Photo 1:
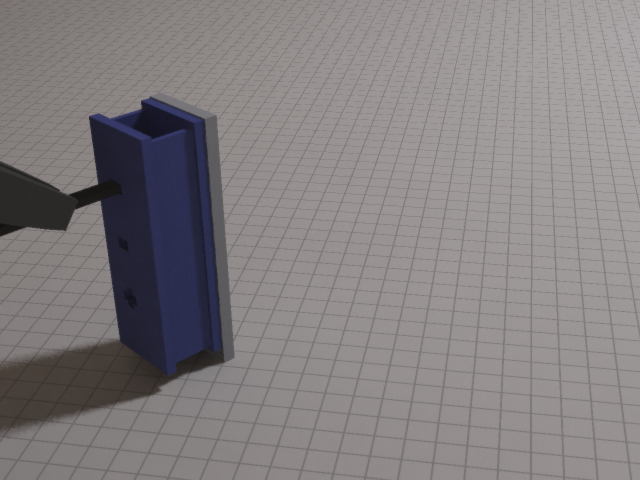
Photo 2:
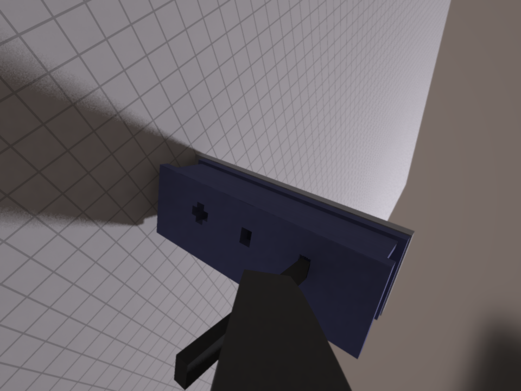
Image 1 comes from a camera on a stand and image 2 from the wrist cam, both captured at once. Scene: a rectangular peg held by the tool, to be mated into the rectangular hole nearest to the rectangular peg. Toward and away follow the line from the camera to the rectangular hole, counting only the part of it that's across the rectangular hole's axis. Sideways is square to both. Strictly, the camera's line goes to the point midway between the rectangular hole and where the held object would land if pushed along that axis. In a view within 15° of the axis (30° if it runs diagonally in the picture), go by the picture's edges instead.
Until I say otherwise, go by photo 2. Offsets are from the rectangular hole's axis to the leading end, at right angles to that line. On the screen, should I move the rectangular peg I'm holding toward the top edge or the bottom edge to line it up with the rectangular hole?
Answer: top
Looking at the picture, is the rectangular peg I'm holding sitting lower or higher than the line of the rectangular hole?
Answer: lower
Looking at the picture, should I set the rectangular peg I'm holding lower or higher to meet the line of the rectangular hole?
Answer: higher
